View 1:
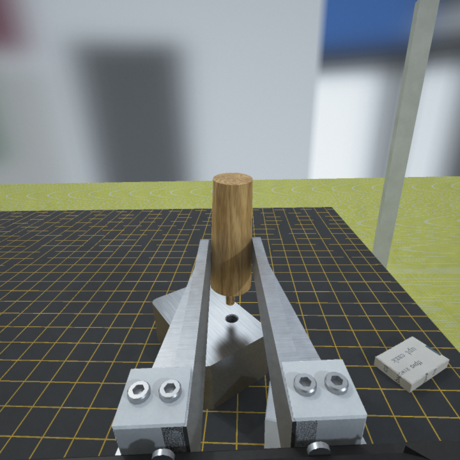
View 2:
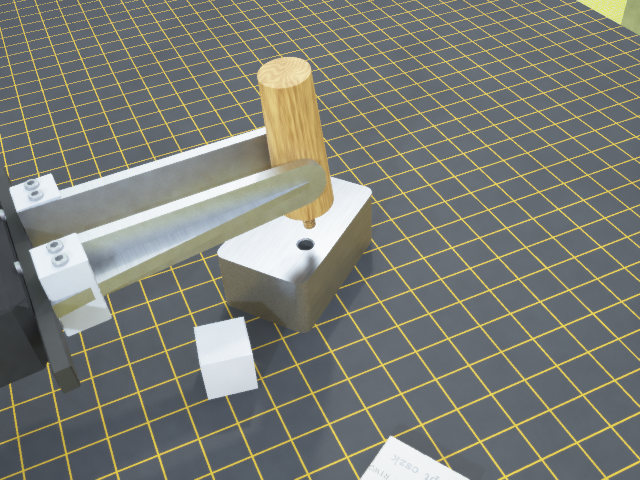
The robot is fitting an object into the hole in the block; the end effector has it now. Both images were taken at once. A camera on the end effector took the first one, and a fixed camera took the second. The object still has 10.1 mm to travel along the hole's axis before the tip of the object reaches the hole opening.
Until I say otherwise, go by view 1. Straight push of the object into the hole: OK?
Not yet. Tilt the object's upper end 2° left and 5° farther from the camera, pivoting on its tip. Move the object 1 mm right and 3 mm closer to the camera. Then push it straight in.
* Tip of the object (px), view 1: (230, 302)
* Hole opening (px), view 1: (231, 318)
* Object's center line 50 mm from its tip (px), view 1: (231, 235)
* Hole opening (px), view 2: (305, 244)
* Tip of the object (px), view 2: (309, 225)
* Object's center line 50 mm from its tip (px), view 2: (295, 141)
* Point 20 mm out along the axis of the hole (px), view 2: (303, 211)
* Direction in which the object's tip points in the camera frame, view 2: [0.11, 0.68, 0.72]
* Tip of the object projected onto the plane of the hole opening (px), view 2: (310, 241)
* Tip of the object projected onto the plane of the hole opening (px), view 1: (230, 315)

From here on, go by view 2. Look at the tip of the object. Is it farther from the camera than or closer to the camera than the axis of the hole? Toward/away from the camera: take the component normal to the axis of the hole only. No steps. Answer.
Farther
